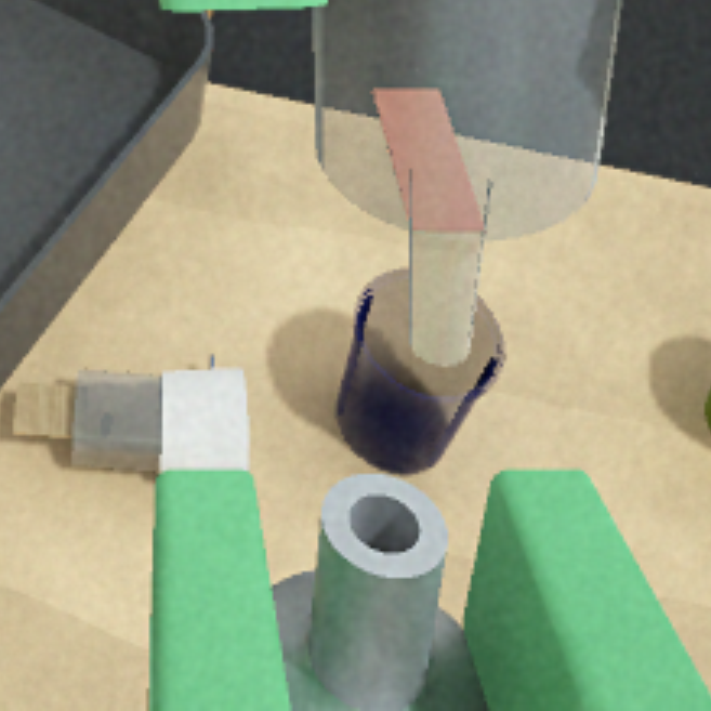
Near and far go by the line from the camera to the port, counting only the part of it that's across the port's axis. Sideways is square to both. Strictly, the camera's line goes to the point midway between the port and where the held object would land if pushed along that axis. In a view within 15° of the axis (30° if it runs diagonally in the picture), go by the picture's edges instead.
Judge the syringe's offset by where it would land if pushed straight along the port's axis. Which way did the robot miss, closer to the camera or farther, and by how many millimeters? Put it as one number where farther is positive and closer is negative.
-4.6 mm
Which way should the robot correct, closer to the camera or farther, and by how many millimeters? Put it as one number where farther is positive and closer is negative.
+4.6 mm
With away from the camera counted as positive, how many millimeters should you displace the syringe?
4.6 mm
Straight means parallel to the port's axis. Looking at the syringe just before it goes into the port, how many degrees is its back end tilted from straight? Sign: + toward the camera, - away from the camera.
+7°
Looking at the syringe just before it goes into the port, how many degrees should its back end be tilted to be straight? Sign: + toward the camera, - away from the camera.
-7°
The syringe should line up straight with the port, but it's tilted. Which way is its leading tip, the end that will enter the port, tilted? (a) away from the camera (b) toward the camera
a
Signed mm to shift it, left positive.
2.4 mm
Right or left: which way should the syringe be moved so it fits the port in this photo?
left
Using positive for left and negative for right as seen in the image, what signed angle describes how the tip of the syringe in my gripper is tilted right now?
-3°
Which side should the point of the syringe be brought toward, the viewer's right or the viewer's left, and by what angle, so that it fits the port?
The viewer's left, 3°
